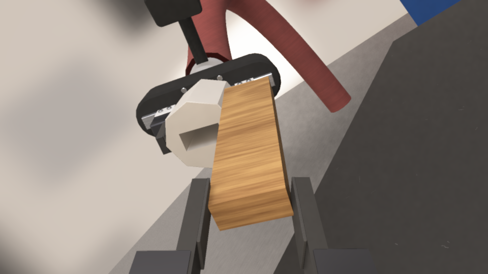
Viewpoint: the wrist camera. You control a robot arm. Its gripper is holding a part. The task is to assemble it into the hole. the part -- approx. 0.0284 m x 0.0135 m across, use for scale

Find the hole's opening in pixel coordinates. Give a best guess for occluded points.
[201, 137]

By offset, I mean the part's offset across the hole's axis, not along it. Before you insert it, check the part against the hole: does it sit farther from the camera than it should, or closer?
Closer

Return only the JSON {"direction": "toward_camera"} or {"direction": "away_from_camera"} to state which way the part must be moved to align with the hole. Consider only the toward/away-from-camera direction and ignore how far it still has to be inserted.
{"direction": "away_from_camera"}

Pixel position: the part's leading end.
[249, 92]

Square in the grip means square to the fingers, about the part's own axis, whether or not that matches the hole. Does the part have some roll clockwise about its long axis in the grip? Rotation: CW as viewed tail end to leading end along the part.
no

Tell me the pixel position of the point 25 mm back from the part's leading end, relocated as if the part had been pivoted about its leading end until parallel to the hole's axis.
[247, 105]

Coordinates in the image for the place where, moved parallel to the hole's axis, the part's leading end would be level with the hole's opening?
[249, 91]

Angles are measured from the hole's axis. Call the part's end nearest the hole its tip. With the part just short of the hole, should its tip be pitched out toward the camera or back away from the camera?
Back away from the camera

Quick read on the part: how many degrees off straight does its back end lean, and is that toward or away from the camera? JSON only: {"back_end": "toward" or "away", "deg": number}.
{"back_end": "away", "deg": 6}

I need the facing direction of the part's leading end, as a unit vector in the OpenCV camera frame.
[0.01, -0.53, 0.85]

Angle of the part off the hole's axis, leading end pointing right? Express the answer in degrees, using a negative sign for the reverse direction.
-5

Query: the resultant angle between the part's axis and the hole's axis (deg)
7
